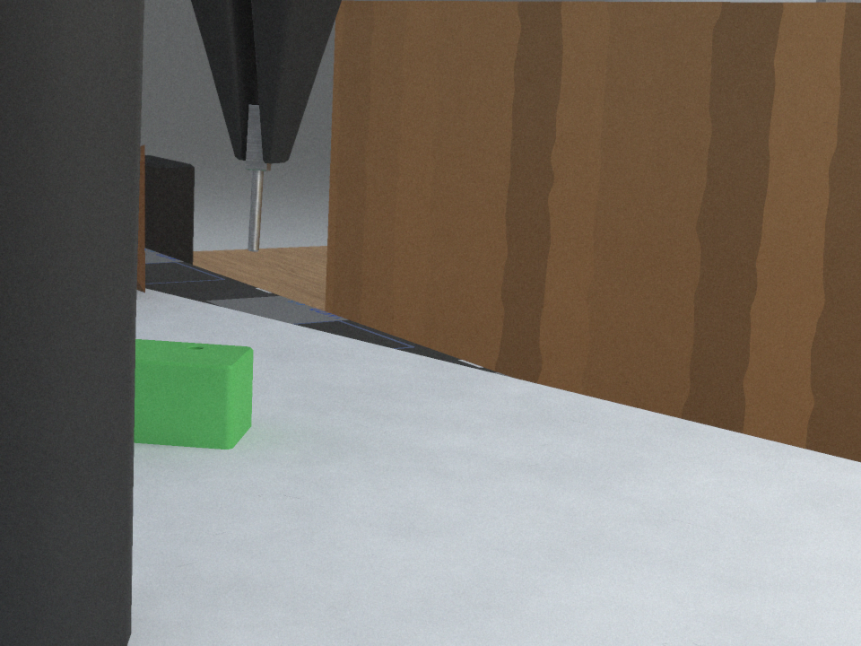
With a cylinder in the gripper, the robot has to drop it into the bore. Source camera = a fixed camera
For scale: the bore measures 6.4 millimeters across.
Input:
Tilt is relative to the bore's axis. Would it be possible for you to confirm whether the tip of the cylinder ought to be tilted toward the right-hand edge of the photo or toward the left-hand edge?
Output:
It ought to be tilted toward the right-hand edge.
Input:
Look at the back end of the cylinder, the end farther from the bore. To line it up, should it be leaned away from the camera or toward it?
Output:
Toward it
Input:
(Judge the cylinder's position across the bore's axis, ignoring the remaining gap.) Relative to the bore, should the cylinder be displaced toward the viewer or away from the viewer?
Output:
Toward the viewer
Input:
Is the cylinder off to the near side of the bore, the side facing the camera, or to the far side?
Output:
far
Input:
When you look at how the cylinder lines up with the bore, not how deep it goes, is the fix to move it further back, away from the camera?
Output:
No
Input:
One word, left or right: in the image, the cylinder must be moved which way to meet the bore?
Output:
left
